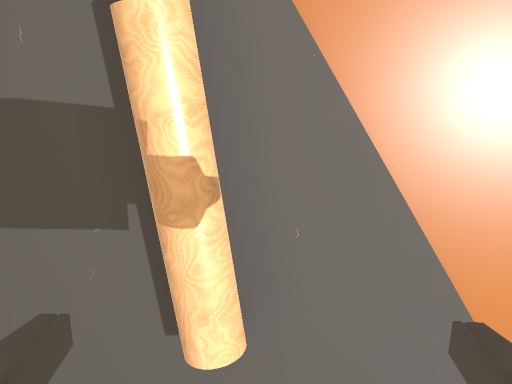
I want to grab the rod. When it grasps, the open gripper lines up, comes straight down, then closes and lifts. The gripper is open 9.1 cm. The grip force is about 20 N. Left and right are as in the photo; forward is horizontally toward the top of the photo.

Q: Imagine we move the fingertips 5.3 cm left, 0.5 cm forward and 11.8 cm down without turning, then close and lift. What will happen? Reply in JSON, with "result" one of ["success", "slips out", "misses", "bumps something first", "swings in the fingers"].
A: {"result": "success"}
